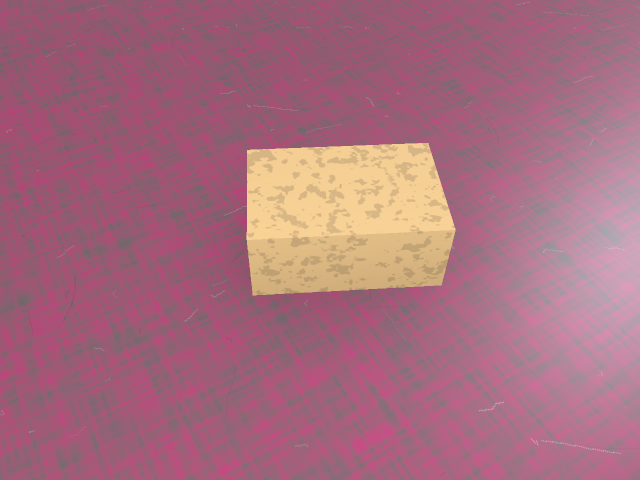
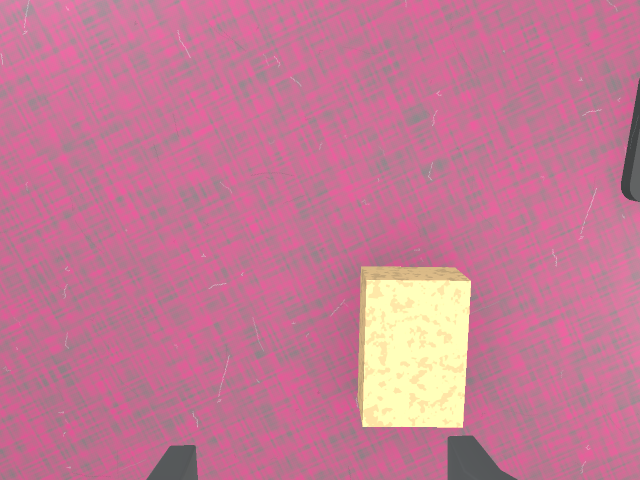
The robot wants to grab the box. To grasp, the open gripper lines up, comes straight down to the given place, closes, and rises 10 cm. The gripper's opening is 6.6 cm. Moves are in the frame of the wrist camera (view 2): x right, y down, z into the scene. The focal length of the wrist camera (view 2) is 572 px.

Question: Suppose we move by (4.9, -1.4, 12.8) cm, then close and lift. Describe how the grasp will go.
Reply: It's held firmly, and lifts cleanly.

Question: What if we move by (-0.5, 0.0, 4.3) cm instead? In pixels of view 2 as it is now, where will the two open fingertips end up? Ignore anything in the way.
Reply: (210, 426) and (404, 420)

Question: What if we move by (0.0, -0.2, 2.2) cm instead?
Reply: (213, 442) and (431, 434)

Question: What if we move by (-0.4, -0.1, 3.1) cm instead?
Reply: (207, 436) and (413, 429)
